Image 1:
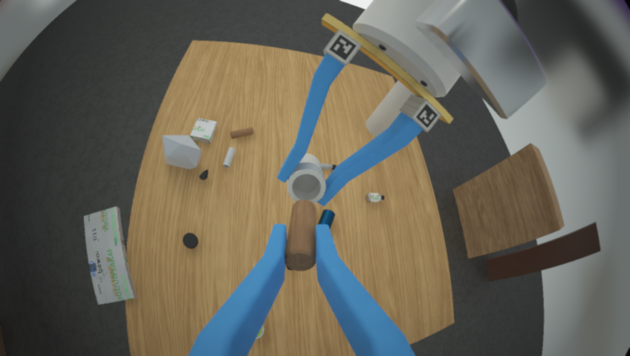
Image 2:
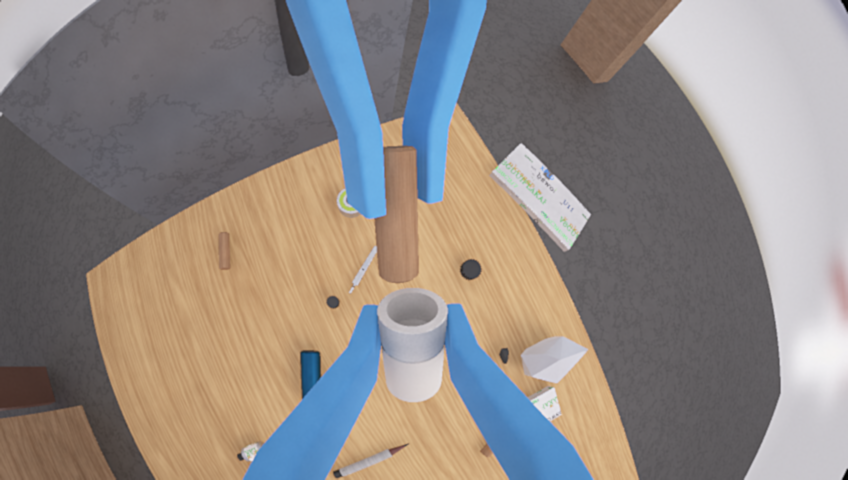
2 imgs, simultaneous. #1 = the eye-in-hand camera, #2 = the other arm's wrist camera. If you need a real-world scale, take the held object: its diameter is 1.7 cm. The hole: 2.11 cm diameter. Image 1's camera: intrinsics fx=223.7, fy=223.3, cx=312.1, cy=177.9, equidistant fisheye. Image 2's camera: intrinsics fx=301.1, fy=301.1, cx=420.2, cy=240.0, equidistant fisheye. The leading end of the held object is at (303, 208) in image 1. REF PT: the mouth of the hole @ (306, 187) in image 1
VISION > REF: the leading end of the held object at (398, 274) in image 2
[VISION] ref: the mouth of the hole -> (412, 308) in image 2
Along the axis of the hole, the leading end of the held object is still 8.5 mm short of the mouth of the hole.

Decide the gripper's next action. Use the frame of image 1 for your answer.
Swing the held object's tail end 3° right and 6° toward the camera, pivoting on its tip. Move the held object 2 mm right and 13 mm toward the camera. Then slide it straight in.
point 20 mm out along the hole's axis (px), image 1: (307, 198)
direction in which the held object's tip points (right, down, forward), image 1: [0.01, -0.43, 0.90]
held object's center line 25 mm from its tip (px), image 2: (396, 217)
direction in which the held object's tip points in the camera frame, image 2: [0.02, 0.93, 0.37]
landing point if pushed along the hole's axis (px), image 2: (399, 290)
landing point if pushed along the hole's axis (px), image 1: (303, 203)

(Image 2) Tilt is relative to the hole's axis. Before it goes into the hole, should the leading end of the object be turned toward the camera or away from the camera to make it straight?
away

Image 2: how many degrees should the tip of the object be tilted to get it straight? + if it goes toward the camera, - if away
-7°
